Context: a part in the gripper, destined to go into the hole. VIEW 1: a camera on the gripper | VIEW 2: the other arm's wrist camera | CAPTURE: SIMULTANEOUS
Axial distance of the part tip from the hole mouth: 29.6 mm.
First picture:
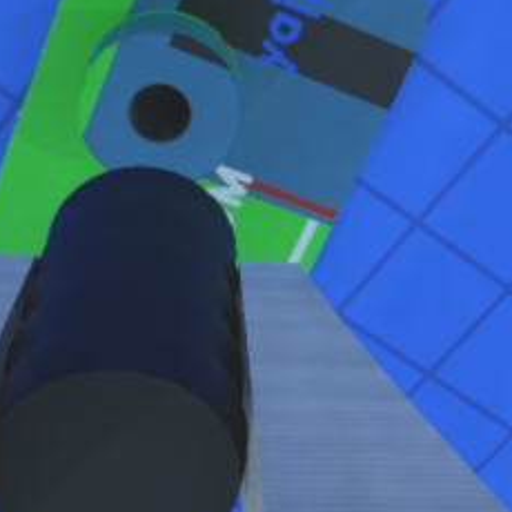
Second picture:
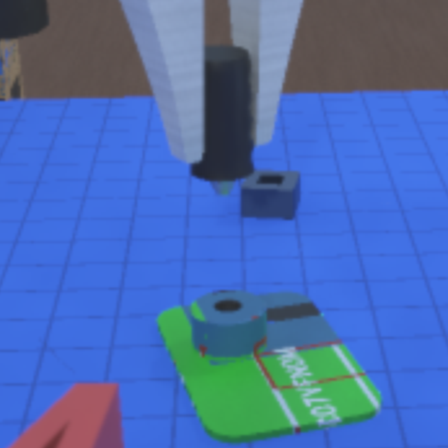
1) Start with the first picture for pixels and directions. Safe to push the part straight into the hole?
Yes. It's lined up and straight, so guide it straight in.
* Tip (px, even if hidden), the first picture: (146, 224)
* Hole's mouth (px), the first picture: (160, 113)
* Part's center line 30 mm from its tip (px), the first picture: (118, 443)
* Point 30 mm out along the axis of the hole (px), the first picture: (145, 226)
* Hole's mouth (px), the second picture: (228, 305)
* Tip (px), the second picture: (223, 193)
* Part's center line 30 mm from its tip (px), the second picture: (218, 66)
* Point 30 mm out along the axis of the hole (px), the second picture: (223, 191)
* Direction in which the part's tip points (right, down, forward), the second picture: [0.00, 0.87, 0.49]
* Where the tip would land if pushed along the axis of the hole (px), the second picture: (228, 305)
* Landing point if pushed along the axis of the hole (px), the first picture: (160, 113)
